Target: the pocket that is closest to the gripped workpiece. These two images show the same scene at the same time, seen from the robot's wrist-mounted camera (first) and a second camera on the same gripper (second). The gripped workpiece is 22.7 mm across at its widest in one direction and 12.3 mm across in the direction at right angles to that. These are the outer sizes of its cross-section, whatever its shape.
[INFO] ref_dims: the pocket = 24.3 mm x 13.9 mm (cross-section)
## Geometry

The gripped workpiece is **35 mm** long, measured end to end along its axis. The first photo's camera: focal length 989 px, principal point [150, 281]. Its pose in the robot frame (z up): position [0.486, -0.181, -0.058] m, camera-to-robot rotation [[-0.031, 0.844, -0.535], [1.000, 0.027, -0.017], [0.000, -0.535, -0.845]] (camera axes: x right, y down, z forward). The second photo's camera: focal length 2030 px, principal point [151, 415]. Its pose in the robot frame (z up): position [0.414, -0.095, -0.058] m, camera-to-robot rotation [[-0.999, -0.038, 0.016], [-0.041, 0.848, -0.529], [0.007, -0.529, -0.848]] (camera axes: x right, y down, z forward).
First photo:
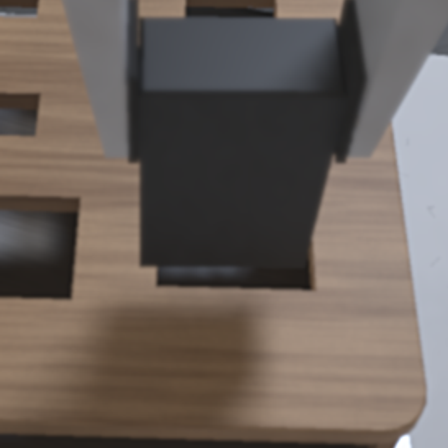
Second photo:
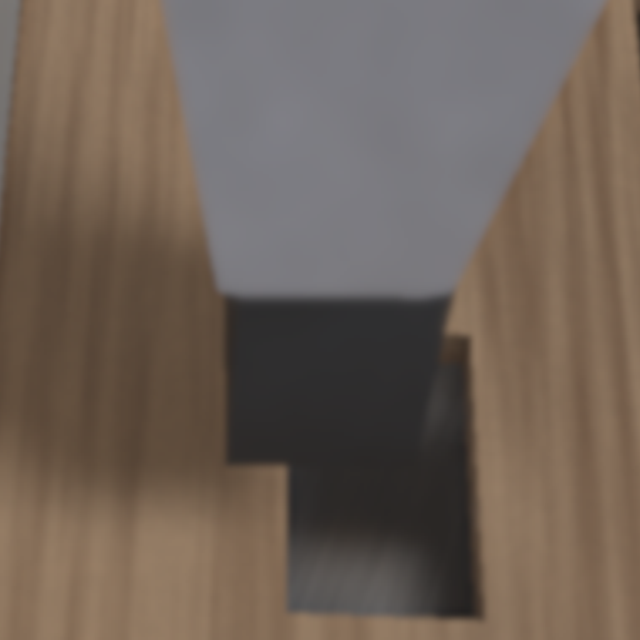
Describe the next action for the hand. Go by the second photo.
Shift the gripped workpiece 6 mm right and 2 mm to the near side. Then guide it straight in.
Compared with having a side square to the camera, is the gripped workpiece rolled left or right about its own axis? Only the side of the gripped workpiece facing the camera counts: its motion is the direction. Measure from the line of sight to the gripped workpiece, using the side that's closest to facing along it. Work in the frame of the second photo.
right
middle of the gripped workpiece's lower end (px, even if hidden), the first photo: [220, 233]
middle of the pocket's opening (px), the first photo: [235, 251]
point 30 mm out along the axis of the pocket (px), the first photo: [251, 121]
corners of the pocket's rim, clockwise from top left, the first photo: [158, 212], [311, 216], [316, 291], [155, 286]
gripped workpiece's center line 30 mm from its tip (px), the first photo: [237, 84]
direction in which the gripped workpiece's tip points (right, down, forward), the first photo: [-0.01, 0.53, 0.85]
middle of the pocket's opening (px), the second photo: [382, 467]
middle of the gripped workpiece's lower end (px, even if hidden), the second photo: [313, 328]
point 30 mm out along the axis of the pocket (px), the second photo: [433, 217]
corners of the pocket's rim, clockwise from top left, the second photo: [287, 327], [470, 334], [485, 621], [286, 613]
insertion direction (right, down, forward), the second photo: [-0.01, 0.53, 0.85]
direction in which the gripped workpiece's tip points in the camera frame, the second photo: [-0.01, 0.52, 0.85]
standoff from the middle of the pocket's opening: 13 mm
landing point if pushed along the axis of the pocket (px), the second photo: [300, 428]
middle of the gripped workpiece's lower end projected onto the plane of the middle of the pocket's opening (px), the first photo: [215, 282]
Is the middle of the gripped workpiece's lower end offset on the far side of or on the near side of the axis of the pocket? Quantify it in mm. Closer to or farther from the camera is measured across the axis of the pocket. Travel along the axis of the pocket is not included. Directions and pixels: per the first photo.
near side, 6 mm
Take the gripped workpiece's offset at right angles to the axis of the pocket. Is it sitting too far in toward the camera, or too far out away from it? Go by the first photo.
Too far in toward the camera
